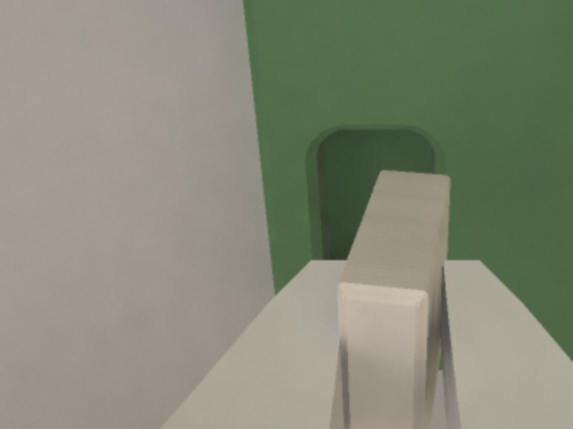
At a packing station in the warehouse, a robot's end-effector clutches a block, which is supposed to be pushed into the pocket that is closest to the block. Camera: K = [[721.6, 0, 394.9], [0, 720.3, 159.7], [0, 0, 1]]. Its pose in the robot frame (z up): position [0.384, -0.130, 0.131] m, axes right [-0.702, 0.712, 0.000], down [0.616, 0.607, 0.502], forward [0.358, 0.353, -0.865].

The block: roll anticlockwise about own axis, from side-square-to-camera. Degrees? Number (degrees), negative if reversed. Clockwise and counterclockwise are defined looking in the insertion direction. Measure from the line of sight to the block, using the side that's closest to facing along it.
10.0
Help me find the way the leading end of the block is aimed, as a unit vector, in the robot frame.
[-0.08, 0.15, -0.99]
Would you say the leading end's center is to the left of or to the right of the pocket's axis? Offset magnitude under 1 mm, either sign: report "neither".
right
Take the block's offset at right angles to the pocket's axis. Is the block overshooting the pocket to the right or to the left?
right
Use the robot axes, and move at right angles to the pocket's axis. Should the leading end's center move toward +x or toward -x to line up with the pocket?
+x
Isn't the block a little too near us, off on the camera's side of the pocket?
Yes
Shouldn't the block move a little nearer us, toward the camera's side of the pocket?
No
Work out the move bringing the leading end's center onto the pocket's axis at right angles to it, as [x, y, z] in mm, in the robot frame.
[7.8, 0.9, 0.0]
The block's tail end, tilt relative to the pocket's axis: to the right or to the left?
left
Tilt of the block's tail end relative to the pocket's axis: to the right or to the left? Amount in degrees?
9.1° left
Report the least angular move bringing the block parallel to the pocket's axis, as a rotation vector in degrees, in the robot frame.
[-8, -4, 0]
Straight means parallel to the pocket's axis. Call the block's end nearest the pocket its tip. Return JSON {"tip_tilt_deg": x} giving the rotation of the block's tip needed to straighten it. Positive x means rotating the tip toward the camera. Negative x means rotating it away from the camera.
{"tip_tilt_deg": 2.7}
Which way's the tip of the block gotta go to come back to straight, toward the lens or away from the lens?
Toward
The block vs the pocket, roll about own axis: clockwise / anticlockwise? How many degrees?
0.1° anticlockwise
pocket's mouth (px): [376, 232]
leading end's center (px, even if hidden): [414, 254]
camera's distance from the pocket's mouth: 10.1 cm
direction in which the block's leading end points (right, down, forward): [0.16, -0.45, 0.88]
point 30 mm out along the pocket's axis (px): [370, 404]
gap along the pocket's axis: 13.0 mm
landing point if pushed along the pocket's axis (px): [412, 195]
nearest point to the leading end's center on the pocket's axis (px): [374, 294]
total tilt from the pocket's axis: 9.5°
